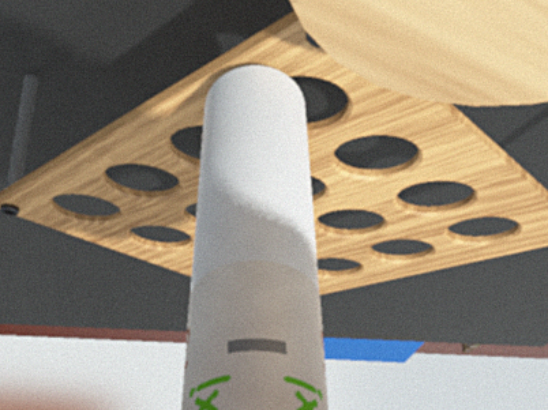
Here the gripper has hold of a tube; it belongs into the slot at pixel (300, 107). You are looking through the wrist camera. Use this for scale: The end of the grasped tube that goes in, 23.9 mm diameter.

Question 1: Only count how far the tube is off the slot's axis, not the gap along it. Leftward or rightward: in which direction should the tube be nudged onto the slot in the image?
Rightward
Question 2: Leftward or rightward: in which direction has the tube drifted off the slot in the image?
Leftward
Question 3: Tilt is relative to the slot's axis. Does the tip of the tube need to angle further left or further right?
Further right
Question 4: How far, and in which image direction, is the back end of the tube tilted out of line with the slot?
3° to the right
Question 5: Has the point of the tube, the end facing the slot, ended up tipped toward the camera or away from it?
Away from it
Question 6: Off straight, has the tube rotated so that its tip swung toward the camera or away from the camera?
Away from the camera
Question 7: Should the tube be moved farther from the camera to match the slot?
Yes
